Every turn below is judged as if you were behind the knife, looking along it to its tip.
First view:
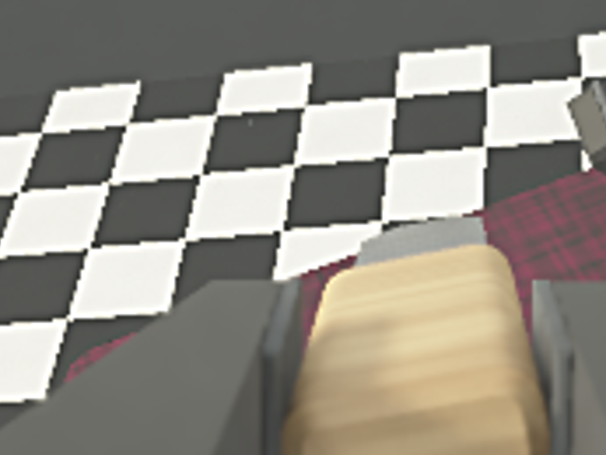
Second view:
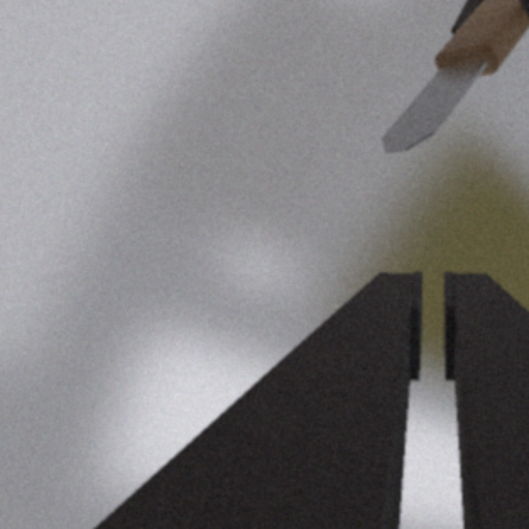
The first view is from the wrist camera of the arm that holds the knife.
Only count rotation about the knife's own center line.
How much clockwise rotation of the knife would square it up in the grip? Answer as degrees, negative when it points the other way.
+11.7

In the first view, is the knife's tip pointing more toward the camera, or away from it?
away

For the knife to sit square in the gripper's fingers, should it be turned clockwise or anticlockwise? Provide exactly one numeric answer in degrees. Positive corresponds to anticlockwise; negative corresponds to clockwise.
-11.7
